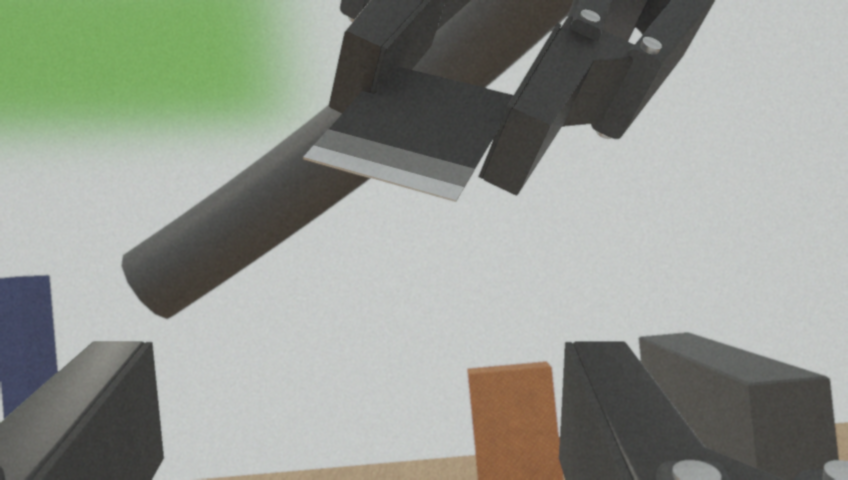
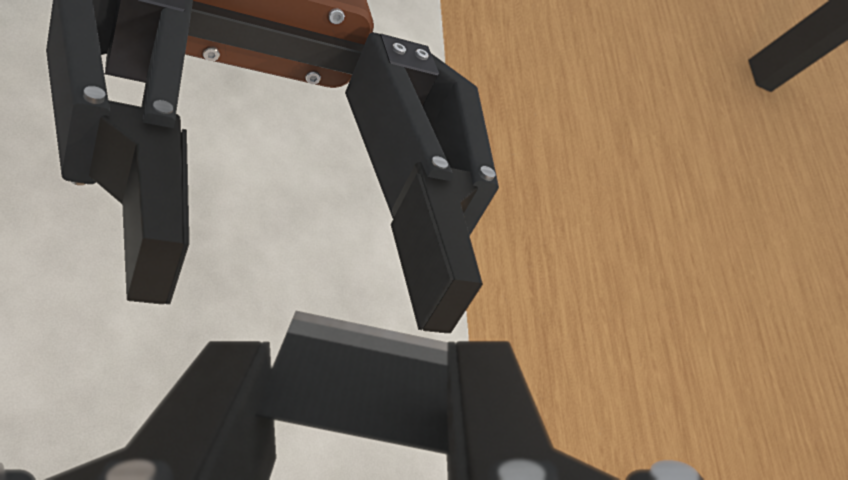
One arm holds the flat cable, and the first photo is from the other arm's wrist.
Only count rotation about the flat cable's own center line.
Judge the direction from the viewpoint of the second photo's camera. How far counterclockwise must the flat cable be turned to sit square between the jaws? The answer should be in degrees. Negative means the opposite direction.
13

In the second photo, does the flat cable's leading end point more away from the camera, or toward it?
away
